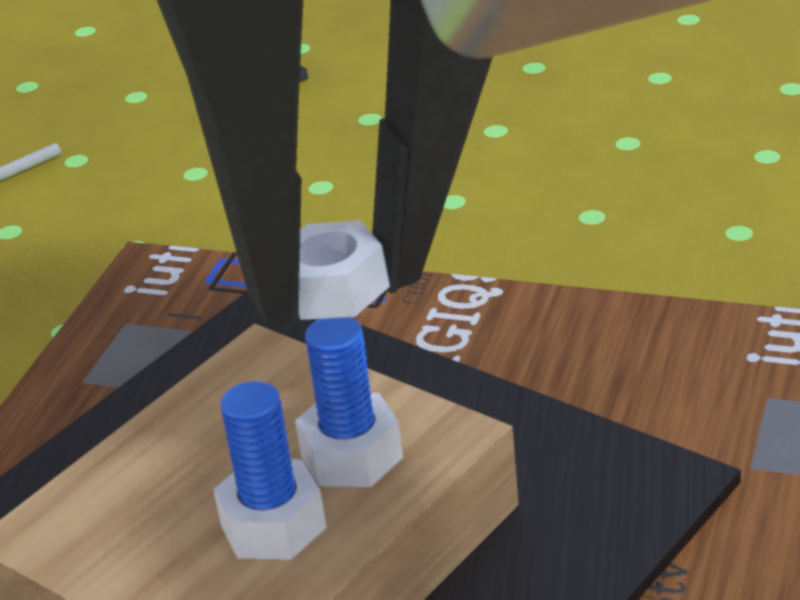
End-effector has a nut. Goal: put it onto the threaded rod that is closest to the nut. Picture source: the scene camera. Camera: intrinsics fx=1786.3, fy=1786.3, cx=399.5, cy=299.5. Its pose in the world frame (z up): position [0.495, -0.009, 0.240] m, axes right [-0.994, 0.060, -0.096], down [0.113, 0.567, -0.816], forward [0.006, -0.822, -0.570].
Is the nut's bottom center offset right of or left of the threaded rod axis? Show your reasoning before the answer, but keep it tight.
Bottom at [335, 290], threaded rod at [333, 330]
Gap along the axis ≈ 9.3 mm
Pushed straight on, it lands at [341, 328]
Its miss has a component of 7.9 px right
Scale that way ≈ 4.91 px/mm
Offset = 7.9 / 4.91 = 1.6 mm
So: right
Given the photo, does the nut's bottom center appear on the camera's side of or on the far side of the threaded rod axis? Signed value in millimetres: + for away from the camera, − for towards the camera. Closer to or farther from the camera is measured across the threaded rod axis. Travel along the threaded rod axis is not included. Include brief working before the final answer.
Bottom at [335, 290], threaded rod at [333, 330]
Gap along the axis ≈ 9.3 mm
Pushed straight on, it lands at [341, 328]
Its miss has a component of 1.7 px away from the camera
Scale that way ≈ 2.84 px/mm
Offset = 1.7 / 2.84 = 0.6 mm
So: 0.6
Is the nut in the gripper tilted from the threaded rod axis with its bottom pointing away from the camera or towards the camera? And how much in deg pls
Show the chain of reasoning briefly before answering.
If it were straight, the nut would be seen about 56° from end-on
It's seen about 56° from end-on
Its top leans 56 - 56 = 0°
So: 0°
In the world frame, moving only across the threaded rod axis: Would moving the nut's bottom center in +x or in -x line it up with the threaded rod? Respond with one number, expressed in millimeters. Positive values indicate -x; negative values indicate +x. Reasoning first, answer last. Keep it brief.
Move right ≈ -1.6 mm, along [-1.00, -0.05, 0.00]
Move away from the camera ≈ -0.6 mm, along [0.05, -1.00, 0.00]
x: -1.6 × -1.0 + -0.6 × 0.05 = 1.6 mm
So: -1.6
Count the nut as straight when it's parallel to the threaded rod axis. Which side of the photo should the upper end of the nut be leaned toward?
The right.
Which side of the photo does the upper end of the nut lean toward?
The left.
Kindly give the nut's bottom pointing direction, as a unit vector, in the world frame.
[-0.06, 0.01, -1.00]
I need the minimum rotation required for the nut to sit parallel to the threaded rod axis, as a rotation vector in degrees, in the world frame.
[0, -4, 0]
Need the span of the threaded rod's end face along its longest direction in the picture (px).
56 px
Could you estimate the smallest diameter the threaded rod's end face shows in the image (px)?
33 px
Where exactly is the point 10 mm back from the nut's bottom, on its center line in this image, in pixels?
[326, 249]
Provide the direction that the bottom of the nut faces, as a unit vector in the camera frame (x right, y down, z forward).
[0.16, 0.81, 0.56]
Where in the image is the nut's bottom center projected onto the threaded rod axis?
[328, 293]
